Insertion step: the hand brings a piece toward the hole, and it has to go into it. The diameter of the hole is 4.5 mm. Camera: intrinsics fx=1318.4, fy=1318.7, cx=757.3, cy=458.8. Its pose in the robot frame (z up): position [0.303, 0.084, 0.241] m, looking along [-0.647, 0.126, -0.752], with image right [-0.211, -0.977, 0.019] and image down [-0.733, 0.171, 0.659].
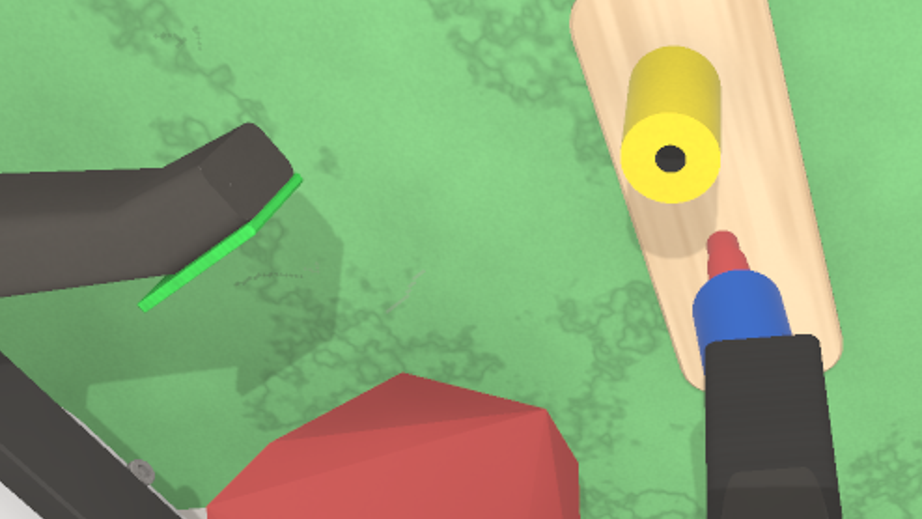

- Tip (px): [722, 243]
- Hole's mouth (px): [670, 159]
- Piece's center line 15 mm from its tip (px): [737, 309]
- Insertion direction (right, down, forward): [-0.02, -0.66, 0.75]
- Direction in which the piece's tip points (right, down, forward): [-0.15, -0.65, 0.75]
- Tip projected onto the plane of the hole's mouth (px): [722, 148]
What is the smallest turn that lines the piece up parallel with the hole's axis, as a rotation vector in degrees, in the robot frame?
[-7, 1, 0]
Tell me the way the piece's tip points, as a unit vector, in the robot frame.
[0.02, 0.12, -0.99]
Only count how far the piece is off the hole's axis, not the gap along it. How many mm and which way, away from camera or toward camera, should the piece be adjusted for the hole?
2.1 mm away from the camera.
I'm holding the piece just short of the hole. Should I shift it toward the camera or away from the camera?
I should shift it away from the camera.
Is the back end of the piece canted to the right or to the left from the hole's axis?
Right
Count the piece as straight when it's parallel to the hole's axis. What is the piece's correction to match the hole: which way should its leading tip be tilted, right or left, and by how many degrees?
Right, 7 degrees
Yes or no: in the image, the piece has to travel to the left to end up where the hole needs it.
Yes
